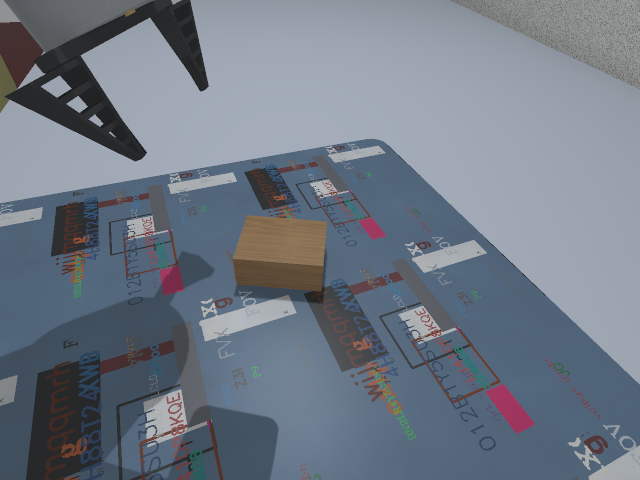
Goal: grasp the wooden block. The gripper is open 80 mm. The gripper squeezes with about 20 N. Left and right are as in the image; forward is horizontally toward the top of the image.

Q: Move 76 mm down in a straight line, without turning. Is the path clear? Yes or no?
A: Yes
